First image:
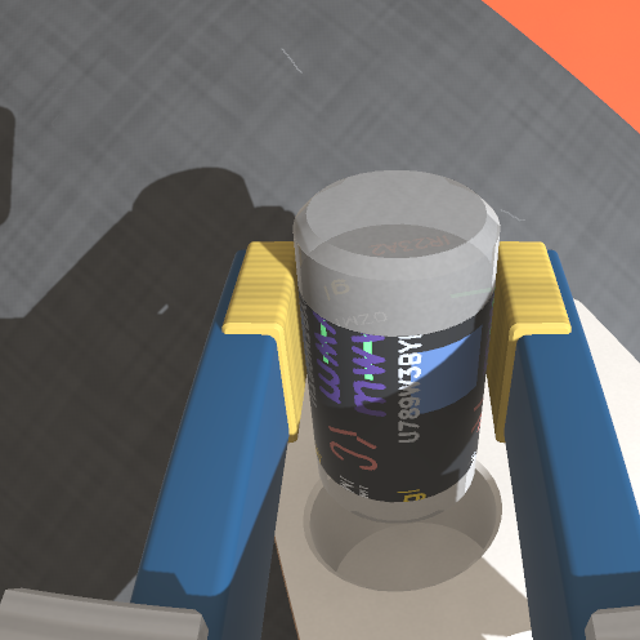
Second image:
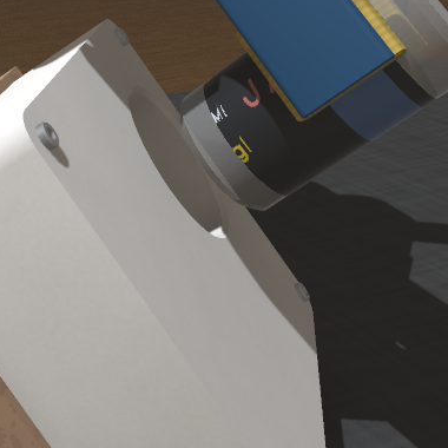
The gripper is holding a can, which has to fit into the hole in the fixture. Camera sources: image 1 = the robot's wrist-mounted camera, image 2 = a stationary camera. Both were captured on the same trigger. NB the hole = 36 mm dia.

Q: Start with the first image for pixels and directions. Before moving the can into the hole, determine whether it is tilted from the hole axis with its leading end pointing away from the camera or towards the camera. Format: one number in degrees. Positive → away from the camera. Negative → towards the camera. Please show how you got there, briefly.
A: Leading end at (396, 466)
50 mm back along its center line: (396, 235)
If it were straight, that would be at (361, 226)
The difference has a component of 11.0 px towards the camera
At about 3.15 px/mm, that's 11.0 / 3.15 = 3.5 mm
Its rear end leans asin(3.5 / 50) = 4° that way, so its leading end points away from the camera
=> +4

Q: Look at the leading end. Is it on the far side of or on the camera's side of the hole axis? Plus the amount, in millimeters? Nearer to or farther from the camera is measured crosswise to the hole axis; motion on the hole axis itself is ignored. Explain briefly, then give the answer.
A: The first image: leading end at (396, 466), hole at (401, 508)
The second image: leading end at (218, 156), hole at (179, 159)
Let g be the gap along the axis, d the offset away from the first image's camera, and s the offset to the right in the first image
s ≈ 0.2 mm
In the first image it looks 8.0 mm out along the axis: 0.65 g + 0.76 d = 8.0
In the second image it looks 7.5 mm out along the axis: 0.97 g + 0.01 d - 0.26 s = 7.5
Solving: g = 7.7 mm, d = 3.9 mm
=> far side, 3.9 mm
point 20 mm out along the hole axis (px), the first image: (390, 434)
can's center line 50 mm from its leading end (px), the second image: (418, 18)
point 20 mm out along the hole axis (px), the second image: (257, 112)
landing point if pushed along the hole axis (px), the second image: (188, 174)
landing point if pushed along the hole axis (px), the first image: (400, 494)
